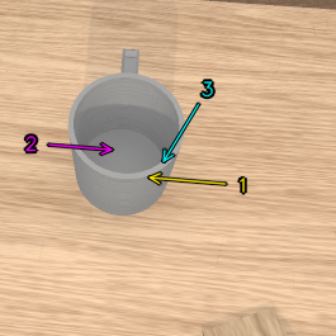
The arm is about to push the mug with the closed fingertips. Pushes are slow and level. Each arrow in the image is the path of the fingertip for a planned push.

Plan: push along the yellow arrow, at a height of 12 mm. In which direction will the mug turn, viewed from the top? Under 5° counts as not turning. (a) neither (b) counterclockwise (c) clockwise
c
